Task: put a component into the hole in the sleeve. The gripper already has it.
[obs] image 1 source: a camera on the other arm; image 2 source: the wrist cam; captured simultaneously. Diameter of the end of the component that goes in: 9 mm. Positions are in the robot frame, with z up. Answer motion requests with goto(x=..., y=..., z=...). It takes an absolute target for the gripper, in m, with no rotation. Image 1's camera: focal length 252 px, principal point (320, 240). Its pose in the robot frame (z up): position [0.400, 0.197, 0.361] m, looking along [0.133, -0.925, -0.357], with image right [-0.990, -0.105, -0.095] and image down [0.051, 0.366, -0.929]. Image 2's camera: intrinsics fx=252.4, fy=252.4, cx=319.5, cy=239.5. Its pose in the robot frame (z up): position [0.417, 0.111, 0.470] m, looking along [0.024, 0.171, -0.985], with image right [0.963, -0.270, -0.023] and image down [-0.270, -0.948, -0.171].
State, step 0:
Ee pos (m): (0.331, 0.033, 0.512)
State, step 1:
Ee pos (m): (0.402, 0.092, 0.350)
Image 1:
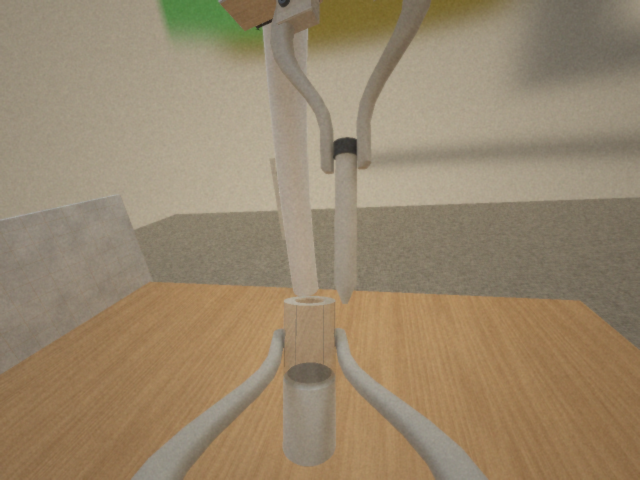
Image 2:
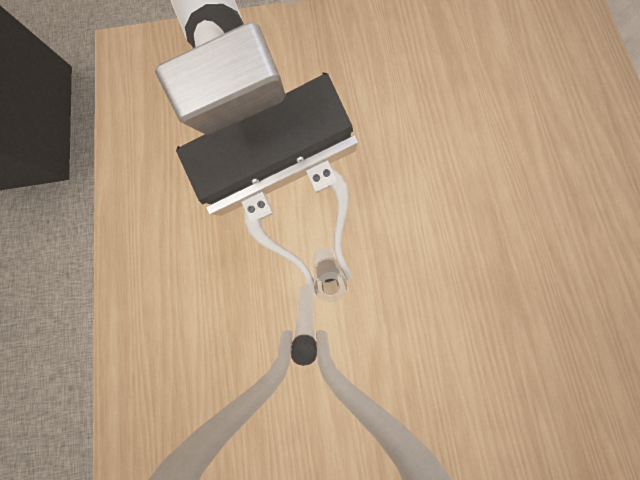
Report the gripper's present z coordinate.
0.350 m
